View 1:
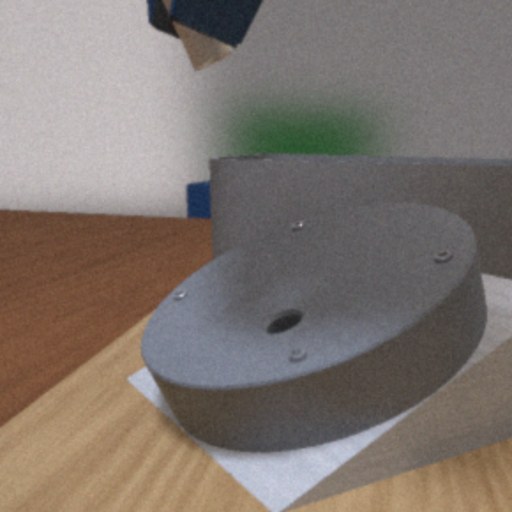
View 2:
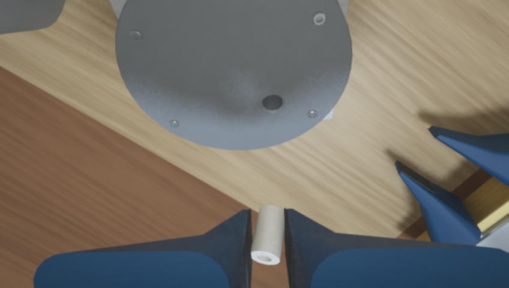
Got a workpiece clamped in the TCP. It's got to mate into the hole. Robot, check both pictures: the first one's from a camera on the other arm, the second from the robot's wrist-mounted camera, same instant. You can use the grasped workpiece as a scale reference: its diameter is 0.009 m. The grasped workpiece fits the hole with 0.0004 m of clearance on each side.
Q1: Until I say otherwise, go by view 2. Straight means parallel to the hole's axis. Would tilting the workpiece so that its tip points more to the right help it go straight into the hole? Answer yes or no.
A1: no
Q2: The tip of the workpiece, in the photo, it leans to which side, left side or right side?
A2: right
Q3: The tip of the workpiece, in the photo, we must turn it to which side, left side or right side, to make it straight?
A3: left
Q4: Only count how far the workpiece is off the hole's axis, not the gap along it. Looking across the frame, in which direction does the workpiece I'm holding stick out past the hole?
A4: To the left.
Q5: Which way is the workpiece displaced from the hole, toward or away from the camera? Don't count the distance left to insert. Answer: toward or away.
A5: toward
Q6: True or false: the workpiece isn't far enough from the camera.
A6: True
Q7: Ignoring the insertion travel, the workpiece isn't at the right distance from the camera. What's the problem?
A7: It's too close to the camera.
